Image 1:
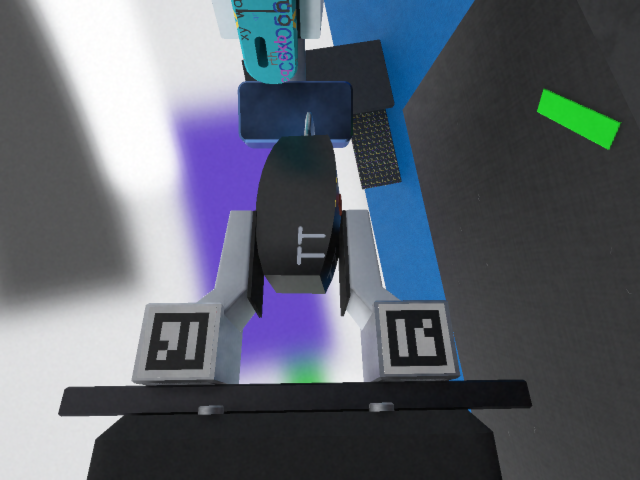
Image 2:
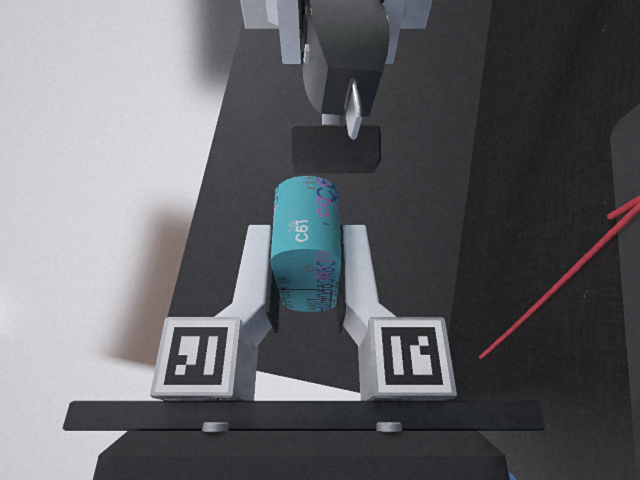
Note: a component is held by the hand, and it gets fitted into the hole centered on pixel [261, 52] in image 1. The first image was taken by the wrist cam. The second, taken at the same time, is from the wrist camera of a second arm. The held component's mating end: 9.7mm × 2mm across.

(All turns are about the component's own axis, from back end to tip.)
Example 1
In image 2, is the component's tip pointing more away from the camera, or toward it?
toward

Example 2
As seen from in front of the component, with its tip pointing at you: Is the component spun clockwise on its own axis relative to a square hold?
yes

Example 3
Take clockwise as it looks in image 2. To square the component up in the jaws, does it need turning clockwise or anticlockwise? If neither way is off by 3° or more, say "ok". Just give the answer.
anticlockwise

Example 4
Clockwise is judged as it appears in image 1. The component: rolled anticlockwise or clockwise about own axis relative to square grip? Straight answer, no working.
anticlockwise

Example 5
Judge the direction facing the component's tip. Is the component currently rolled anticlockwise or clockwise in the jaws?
clockwise
